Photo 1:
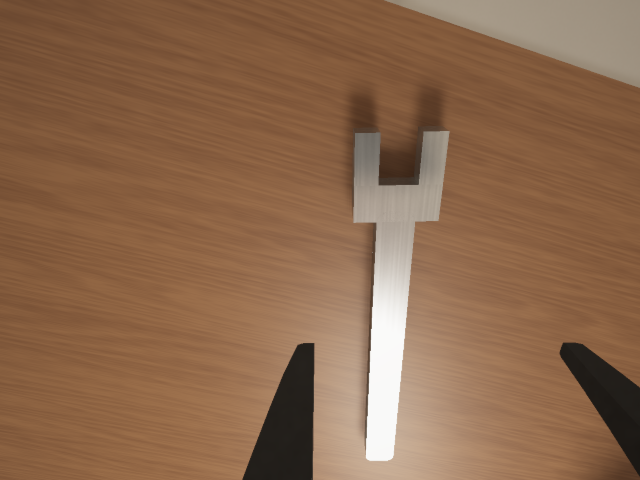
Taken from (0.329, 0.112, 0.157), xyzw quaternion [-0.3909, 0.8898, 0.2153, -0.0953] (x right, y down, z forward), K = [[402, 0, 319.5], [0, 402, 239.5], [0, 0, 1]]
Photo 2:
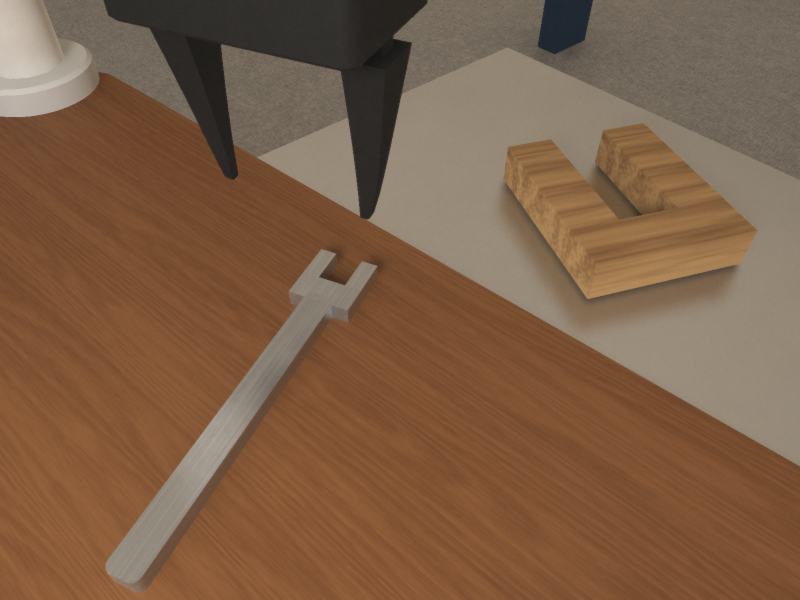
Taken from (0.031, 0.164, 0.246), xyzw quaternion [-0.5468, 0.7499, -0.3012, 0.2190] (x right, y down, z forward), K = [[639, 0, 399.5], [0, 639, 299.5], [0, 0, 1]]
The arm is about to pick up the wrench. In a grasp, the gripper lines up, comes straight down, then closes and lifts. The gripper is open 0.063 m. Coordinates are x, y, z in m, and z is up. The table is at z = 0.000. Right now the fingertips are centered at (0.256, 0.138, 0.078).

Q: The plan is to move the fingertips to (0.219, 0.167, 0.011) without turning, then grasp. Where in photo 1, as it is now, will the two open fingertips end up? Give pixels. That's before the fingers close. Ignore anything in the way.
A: (324, 324) and (462, 323)

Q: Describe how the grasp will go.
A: The fingers miss it, and close on air.

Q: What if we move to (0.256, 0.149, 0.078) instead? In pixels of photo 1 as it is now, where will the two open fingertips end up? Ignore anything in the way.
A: (282, 370) and (521, 370)

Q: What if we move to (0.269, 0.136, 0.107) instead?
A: (266, 415) and (621, 414)
